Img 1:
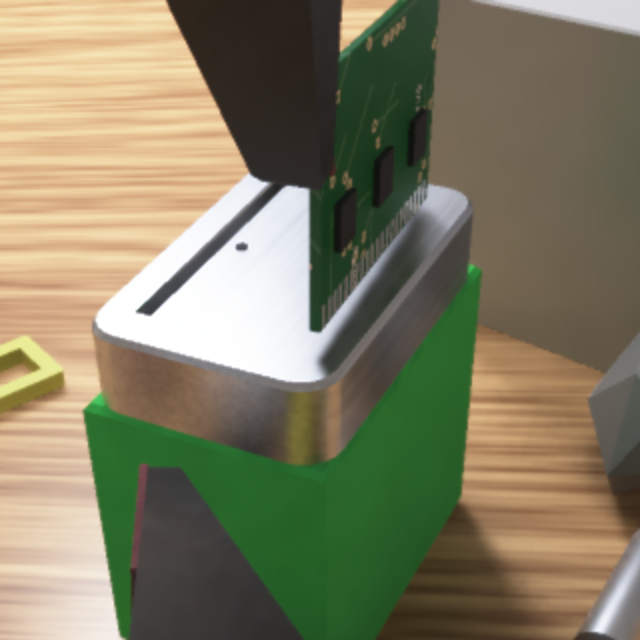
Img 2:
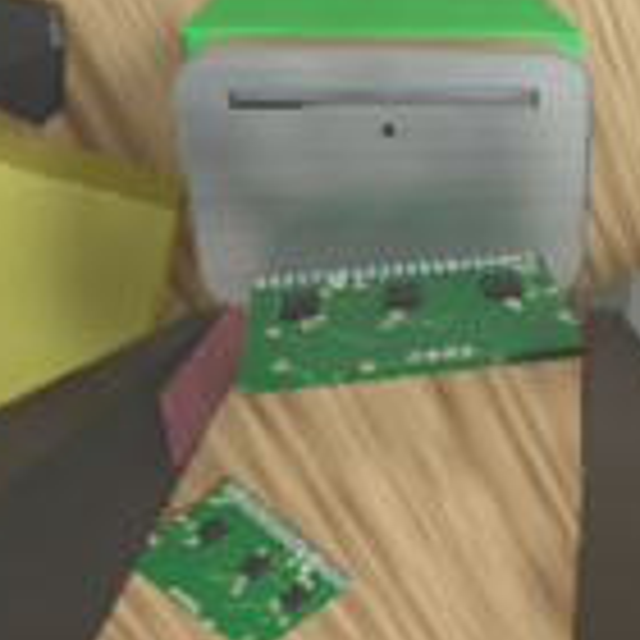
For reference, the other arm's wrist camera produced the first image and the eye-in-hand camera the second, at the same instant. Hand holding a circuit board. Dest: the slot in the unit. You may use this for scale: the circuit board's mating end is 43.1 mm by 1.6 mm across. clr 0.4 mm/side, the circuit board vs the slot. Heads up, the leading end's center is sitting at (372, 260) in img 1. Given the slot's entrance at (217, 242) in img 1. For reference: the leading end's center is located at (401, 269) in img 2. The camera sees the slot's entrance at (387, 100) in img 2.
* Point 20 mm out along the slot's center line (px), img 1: (208, 120)
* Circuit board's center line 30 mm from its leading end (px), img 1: (379, 54)
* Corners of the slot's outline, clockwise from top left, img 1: (136, 311), (274, 179), (287, 182), (150, 315)
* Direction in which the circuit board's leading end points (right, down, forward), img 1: [0.07, 0.78, 0.62]
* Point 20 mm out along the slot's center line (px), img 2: (389, 136)
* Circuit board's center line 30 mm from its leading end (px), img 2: (415, 355)
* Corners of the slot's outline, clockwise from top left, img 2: (227, 92), (537, 92), (537, 107), (228, 109)
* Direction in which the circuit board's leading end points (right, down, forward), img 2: [-0.23, -0.41, 0.88]
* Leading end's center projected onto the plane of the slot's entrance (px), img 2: (400, 264)
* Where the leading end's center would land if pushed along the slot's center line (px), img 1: (372, 272)
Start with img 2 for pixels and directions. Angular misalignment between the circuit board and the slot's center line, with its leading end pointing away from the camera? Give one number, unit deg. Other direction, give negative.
0
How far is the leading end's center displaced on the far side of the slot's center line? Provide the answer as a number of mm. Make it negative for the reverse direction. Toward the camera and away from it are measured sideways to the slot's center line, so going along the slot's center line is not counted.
+25.5
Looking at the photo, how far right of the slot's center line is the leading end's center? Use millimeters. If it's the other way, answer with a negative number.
+0.5
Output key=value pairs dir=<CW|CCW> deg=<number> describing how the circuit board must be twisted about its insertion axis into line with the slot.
dir=CW deg=3
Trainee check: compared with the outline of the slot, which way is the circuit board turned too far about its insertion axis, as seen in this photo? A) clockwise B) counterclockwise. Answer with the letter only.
B
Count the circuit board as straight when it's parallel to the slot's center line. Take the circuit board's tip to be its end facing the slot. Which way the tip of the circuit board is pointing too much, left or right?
It points too much to the left.
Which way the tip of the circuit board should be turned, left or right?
It should be turned to the right.
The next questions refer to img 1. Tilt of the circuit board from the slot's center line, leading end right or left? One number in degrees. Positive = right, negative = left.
-1
